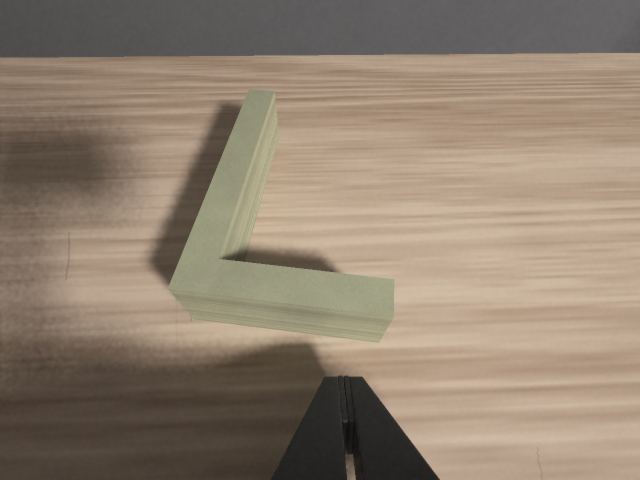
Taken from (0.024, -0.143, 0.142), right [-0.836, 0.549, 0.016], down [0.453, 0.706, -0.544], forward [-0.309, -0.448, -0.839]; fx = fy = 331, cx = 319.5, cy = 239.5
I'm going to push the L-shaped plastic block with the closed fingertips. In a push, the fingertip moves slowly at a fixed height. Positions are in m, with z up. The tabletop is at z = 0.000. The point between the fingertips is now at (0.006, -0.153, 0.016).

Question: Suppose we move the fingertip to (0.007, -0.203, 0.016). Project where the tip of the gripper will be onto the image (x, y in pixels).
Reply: (271, 283)

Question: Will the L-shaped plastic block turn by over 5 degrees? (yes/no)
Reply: no
